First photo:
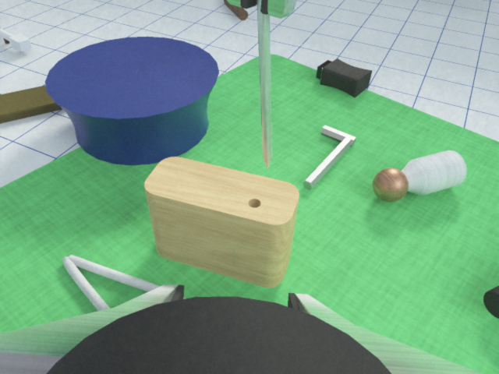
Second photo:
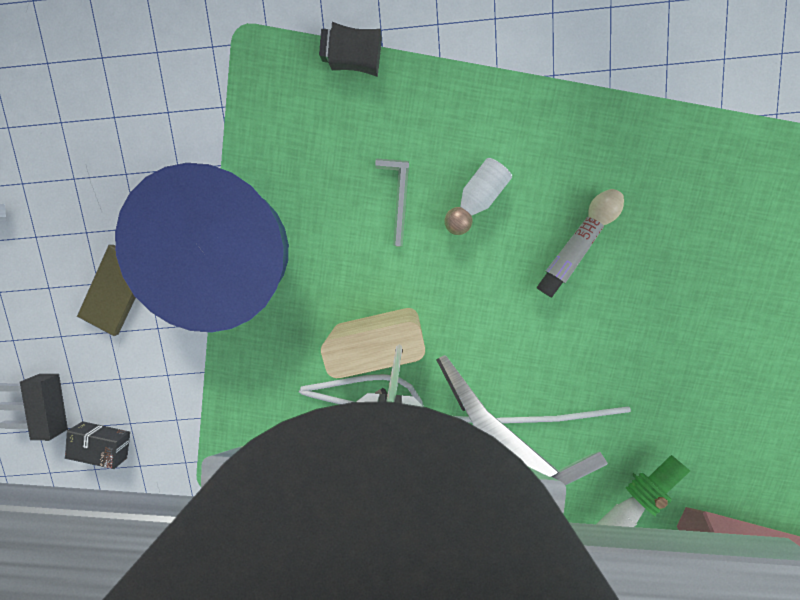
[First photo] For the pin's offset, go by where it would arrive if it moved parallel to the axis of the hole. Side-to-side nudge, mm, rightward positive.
-3.5 mm
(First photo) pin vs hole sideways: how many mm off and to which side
3.5 mm, right
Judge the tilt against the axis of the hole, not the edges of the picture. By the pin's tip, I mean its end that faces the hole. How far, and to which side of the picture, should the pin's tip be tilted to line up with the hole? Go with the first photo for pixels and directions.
4° to the left
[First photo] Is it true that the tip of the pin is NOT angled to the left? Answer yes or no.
yes
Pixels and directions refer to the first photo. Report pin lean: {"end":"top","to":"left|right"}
{"end":"top","to":"left"}
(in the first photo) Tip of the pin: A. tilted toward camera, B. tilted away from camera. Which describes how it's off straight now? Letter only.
B
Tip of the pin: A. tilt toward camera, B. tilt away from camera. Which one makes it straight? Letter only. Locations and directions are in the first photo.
A
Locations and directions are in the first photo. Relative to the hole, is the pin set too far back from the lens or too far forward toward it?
Too far back from the lens, 5.7 mm.
